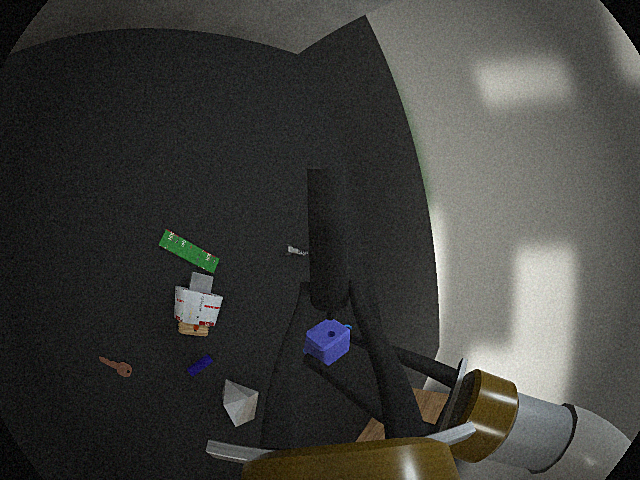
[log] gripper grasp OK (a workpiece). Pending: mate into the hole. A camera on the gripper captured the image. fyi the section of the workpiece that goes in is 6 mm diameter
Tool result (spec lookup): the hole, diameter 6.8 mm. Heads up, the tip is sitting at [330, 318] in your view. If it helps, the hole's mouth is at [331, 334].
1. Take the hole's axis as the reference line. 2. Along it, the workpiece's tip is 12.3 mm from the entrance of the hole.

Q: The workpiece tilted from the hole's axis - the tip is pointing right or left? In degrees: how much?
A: 1° right

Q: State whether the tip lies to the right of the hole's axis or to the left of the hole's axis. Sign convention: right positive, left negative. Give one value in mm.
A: -0.5

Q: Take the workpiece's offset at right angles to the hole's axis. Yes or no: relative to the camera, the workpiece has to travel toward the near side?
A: Yes

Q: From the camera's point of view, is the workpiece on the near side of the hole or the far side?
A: The far side.

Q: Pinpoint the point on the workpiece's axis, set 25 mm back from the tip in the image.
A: [329, 292]

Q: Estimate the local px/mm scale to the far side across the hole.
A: 0.9

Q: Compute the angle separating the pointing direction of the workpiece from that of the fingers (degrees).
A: 90

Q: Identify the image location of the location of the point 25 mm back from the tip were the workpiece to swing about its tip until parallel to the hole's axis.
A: [330, 292]

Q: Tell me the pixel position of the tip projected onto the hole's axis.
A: [331, 322]

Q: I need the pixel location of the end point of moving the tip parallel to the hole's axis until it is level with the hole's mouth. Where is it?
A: [330, 329]
